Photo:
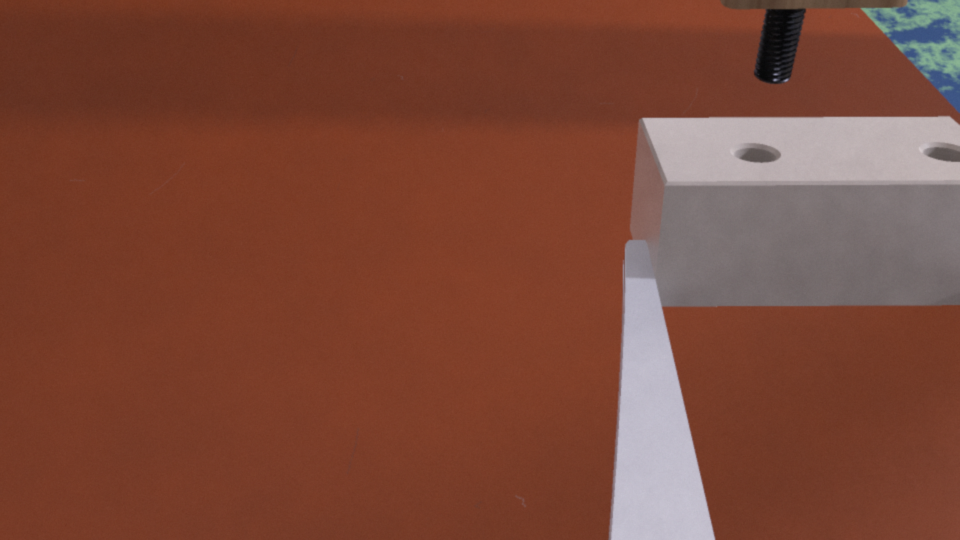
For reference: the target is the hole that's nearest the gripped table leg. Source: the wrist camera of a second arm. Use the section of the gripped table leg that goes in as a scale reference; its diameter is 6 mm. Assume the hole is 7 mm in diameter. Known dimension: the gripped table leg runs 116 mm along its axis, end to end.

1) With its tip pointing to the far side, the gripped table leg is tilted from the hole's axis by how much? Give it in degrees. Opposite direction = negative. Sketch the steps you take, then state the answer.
Tip at (772, 75)
10 mm back along its center line: (784, 17)
If it were straight, that would be at (781, 13)
The difference has a component of 3.1 px to the near side
At about 1.74 px/mm, that's 3.1 / 1.74 = 1.8 mm
Its rear end leans asin(1.8 / 10) = 10° that way, so its tip points to the far side
Answer: 10
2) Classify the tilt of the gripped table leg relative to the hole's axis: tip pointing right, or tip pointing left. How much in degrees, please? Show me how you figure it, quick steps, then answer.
Tip at (772, 75)
10 mm back along its center line: (784, 17)
If it were straight, that would be at (781, 13)
The difference has a component of 3.2 px right
At about 6.73 px/mm, that's 3.2 / 6.73 = 0.5 mm
Its rear end leans asin(0.5 / 10) = 3° that way, so its tip points left
Answer: 3° left
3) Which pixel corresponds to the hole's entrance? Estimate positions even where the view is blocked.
(755, 152)
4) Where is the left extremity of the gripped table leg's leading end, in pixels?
(753, 73)
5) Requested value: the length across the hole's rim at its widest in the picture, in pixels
43
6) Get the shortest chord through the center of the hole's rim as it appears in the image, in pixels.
16
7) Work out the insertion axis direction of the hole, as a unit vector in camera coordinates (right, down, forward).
[0.00, 0.86, 0.50]
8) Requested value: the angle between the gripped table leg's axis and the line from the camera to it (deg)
62
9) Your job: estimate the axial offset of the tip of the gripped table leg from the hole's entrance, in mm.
13.7
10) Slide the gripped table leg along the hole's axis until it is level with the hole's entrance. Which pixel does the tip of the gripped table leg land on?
(759, 154)
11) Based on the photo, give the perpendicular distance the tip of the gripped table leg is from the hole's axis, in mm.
0.9
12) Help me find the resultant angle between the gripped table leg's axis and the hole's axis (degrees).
10
